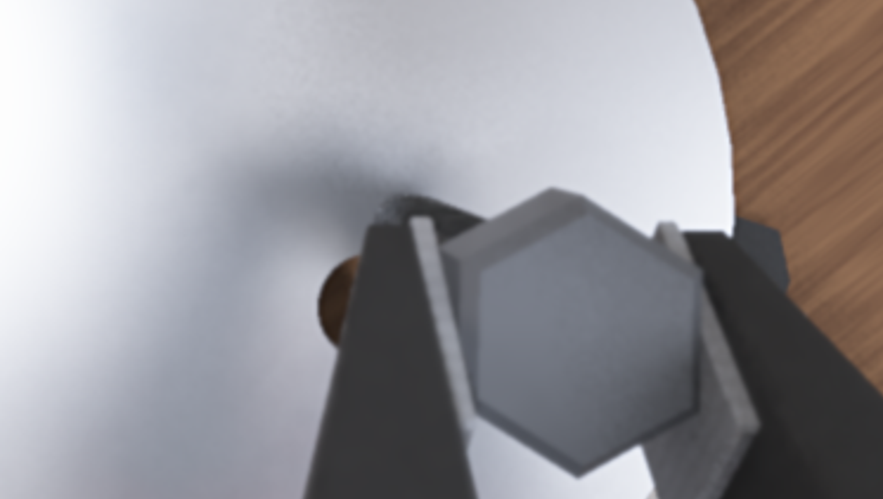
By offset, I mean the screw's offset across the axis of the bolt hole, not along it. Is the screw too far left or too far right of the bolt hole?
right
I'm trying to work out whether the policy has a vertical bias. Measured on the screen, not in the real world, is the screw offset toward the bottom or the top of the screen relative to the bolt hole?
Top
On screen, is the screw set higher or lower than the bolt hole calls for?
higher
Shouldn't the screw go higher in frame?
No
